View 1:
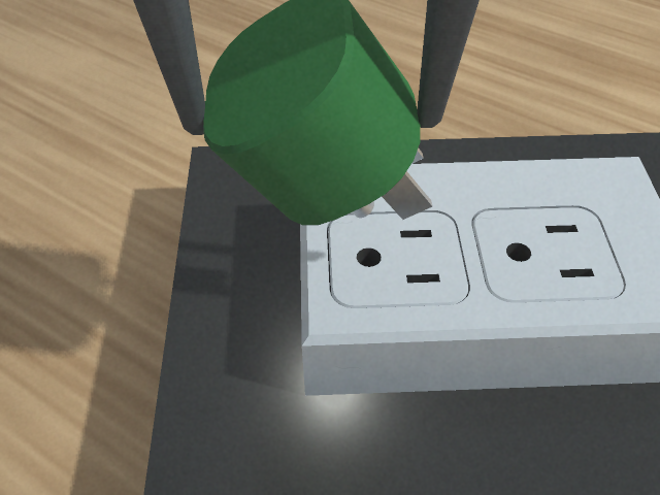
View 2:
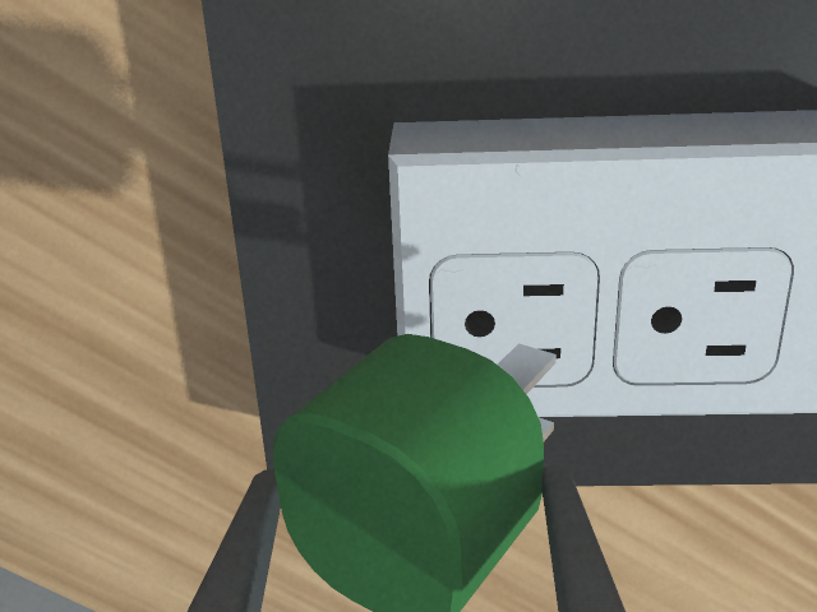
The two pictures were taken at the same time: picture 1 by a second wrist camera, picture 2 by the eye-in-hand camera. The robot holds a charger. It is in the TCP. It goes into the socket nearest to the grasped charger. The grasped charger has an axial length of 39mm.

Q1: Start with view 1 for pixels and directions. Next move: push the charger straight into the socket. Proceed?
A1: No. Swing the charger's rear end 32° to the right and 9° away from the viewer, pivoting on its leading end. Move the charger 0.2 cm to the right. Then guide it straight in.
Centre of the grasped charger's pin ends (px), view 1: (390, 197)
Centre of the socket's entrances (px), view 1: (395, 256)
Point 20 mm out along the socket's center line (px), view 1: (402, 189)
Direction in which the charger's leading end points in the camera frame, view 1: [0.55, 0.49, 0.68]
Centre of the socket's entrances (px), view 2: (513, 323)
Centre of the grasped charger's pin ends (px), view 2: (508, 376)
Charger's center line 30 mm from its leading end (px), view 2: (399, 487)
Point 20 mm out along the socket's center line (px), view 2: (523, 383)
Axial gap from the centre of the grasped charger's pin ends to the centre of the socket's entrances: 1.8 cm
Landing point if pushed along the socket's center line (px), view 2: (501, 323)
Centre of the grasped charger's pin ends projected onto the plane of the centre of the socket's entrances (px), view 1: (386, 256)
